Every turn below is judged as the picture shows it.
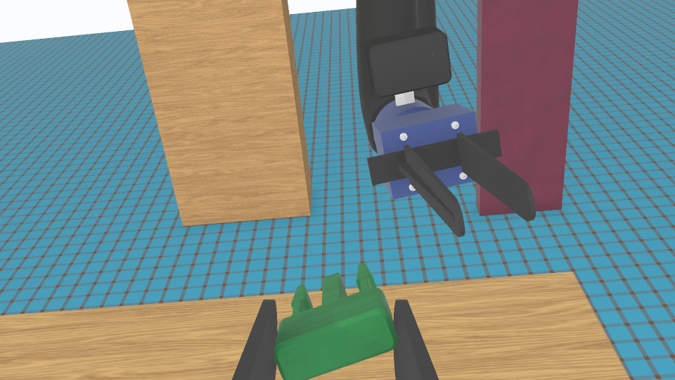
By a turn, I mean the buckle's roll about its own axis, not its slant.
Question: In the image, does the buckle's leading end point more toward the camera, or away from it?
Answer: away

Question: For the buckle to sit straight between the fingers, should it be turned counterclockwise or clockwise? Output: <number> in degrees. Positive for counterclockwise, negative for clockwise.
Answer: -20
